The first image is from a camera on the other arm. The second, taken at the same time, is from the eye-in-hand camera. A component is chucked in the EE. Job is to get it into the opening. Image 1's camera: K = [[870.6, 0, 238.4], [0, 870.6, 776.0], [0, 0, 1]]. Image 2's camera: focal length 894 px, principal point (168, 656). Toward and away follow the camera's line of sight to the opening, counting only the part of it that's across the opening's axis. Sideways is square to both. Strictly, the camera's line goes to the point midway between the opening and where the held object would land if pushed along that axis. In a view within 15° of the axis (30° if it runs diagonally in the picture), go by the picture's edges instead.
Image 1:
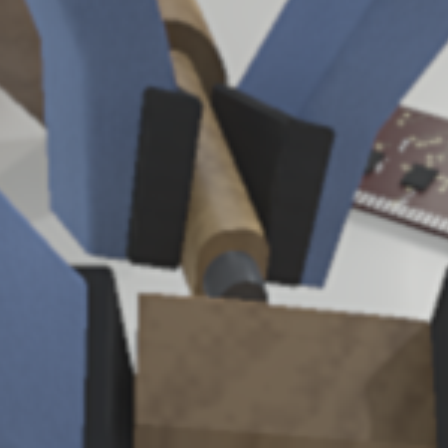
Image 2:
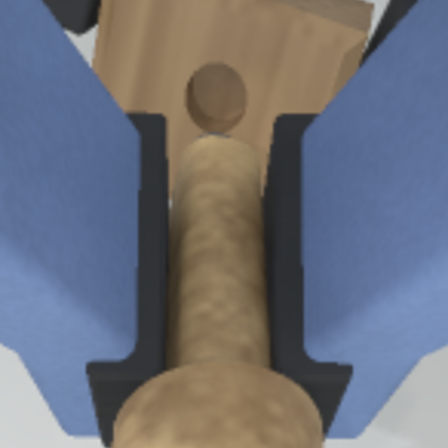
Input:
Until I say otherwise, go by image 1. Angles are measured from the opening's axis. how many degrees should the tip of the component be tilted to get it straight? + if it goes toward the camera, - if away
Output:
-10°

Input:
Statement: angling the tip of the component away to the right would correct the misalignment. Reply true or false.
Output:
false

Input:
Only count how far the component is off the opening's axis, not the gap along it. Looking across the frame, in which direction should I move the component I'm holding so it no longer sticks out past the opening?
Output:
To the right.

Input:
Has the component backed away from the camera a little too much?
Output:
Yes

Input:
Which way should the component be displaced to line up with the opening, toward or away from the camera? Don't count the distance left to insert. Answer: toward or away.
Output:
toward
